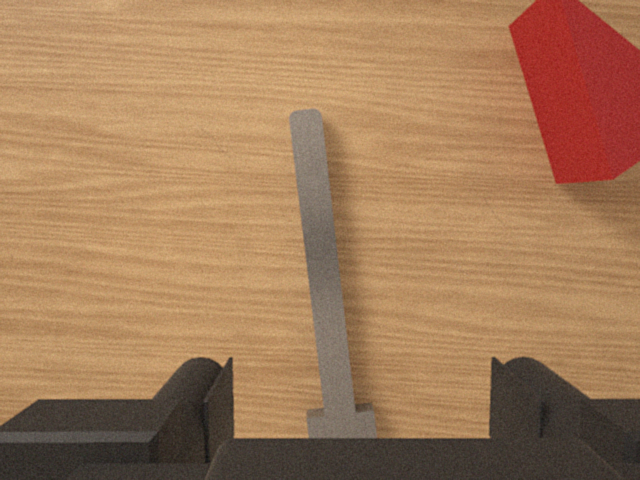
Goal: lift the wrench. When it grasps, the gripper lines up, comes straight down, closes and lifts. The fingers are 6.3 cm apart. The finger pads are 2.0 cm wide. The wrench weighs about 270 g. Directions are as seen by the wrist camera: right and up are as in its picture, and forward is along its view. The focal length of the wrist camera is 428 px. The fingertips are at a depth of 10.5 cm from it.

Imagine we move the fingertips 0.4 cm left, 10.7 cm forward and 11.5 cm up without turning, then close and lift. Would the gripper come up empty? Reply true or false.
true
